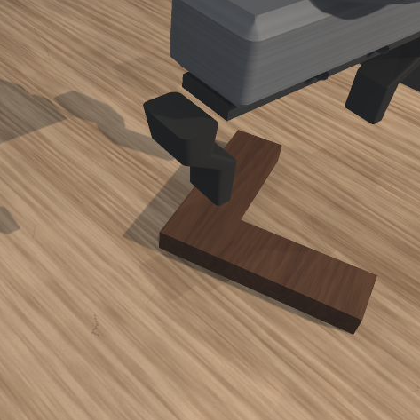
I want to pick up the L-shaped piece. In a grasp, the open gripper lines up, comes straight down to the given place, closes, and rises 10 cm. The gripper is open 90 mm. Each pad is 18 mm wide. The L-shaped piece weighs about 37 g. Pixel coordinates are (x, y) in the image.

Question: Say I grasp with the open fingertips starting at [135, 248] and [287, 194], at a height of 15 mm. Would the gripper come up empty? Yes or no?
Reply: Yes
